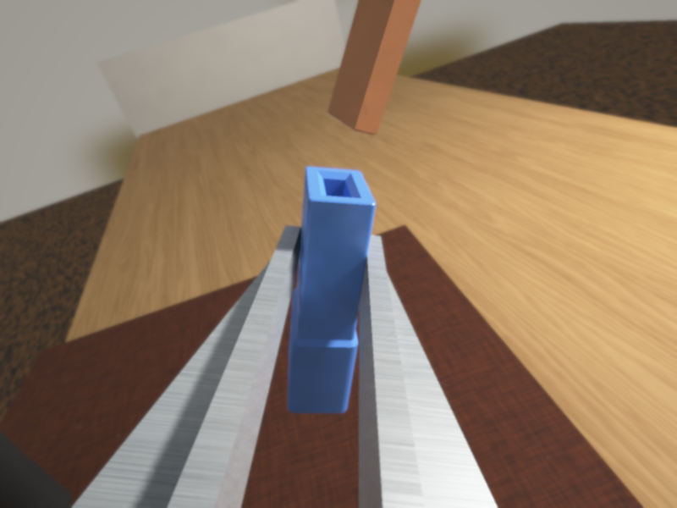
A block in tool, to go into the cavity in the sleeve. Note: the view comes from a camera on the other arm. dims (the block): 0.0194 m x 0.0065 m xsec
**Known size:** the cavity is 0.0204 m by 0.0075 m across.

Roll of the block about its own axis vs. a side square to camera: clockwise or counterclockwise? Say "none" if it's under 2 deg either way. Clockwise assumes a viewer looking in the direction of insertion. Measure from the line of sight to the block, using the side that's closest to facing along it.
counterclockwise
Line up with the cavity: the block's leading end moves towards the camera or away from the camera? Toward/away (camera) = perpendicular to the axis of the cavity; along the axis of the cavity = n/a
away
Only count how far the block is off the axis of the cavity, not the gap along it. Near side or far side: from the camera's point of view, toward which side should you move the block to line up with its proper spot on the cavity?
Far side
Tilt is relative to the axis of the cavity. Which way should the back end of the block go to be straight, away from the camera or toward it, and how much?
Toward the camera, 2 degrees.
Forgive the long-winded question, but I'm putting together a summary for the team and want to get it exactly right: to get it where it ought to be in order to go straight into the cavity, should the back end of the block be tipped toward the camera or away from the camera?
Toward
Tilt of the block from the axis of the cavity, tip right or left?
left
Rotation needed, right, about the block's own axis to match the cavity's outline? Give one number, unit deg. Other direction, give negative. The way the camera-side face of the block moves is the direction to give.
-17
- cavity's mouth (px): (337, 183)
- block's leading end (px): (350, 124)
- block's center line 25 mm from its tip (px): (380, 23)
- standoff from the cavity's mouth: 18.8 mm
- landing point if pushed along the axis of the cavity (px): (342, 189)
